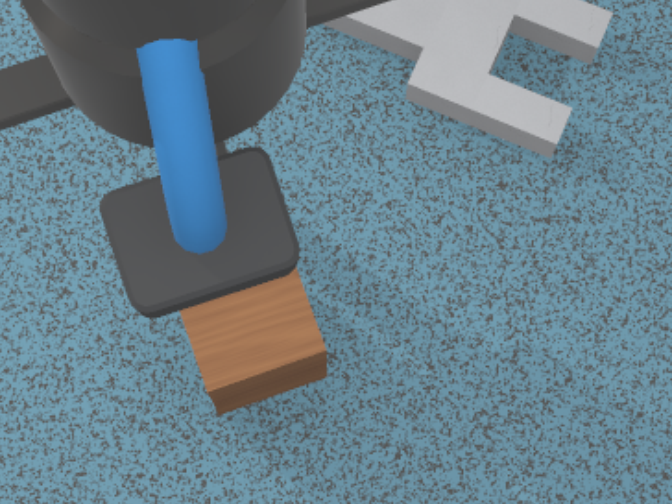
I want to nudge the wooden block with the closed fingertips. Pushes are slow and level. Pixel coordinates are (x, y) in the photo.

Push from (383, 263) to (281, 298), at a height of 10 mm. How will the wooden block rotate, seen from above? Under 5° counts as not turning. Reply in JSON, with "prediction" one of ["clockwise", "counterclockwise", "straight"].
{"prediction": "counterclockwise"}
